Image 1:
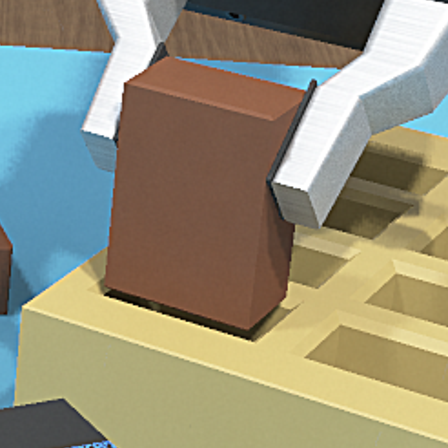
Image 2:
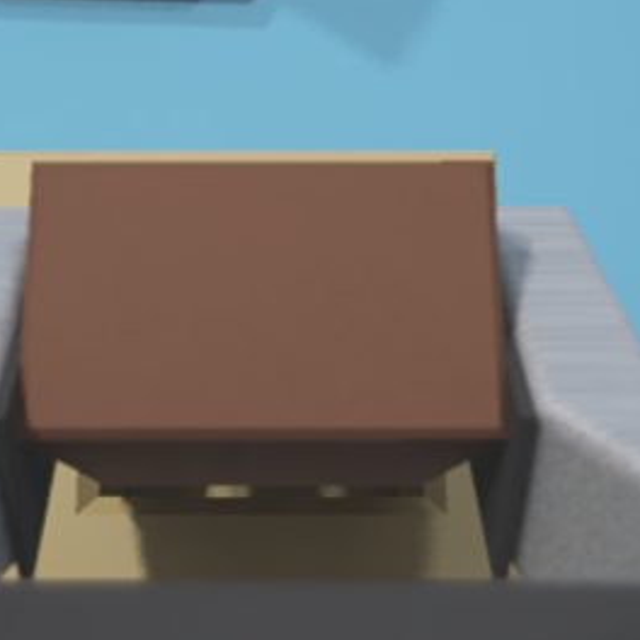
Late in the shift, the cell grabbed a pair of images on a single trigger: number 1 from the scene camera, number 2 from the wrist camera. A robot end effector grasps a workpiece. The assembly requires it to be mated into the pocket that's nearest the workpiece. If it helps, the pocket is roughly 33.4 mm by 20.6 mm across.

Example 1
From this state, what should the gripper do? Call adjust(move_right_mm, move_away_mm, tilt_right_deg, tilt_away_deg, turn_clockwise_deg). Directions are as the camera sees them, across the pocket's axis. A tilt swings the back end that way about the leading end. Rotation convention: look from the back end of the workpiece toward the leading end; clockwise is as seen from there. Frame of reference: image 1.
adjust(0.2, 0.0, 0, 0, 0)
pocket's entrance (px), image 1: (195, 295)
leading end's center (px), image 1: (194, 294)
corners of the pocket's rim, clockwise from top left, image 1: (99, 289), (143, 256), (292, 300), (250, 336)
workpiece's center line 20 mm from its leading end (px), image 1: (204, 205)
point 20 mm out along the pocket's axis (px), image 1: (205, 205)
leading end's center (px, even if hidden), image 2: (262, 392)
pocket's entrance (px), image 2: (261, 393)
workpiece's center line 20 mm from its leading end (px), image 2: (262, 359)
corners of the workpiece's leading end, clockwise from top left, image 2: (117, 309), (407, 308), (413, 479), (112, 479)
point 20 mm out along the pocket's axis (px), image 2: (261, 360)
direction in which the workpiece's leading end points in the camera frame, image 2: [0.01, 0.27, 0.96]
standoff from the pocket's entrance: 0 mm
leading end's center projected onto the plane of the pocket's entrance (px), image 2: (262, 392)
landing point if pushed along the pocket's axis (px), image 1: (194, 295)
